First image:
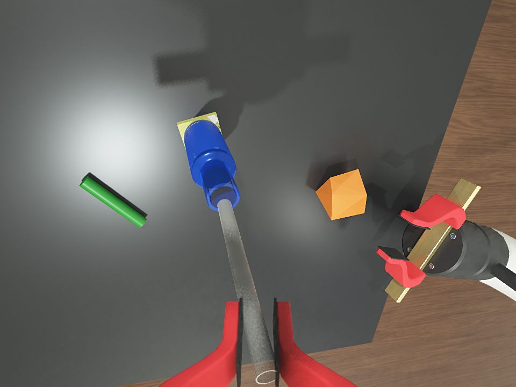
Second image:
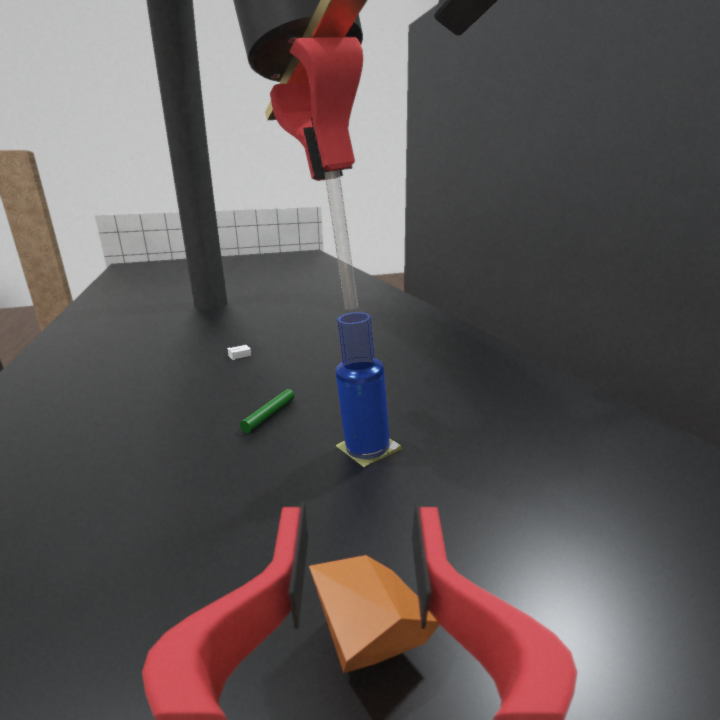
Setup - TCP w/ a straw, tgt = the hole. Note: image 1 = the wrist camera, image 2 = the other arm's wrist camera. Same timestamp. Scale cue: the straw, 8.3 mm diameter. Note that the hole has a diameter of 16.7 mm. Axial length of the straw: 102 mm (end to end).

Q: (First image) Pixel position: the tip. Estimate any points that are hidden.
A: (224, 204)

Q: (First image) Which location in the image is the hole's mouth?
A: (223, 197)

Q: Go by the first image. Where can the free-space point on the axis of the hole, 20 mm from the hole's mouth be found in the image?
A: (230, 216)

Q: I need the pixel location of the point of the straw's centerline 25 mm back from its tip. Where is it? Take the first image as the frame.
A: (231, 231)

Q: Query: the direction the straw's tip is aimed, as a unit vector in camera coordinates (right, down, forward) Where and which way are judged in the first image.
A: [-0.23, -0.54, 0.81]

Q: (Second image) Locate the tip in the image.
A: (351, 307)

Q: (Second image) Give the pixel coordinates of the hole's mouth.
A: (354, 317)

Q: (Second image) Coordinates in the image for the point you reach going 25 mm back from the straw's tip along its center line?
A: (345, 267)

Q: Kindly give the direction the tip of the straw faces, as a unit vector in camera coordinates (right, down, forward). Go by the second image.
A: [0.13, 0.91, 0.39]

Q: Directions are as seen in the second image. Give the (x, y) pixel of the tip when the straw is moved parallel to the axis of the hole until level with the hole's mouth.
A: (352, 317)

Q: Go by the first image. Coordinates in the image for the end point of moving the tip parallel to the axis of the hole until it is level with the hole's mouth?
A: (222, 198)

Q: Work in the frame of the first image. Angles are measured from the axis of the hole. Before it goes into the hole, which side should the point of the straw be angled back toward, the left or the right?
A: It should be angled back toward the left.

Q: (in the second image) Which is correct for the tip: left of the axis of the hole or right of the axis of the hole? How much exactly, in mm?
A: 0.9 mm left
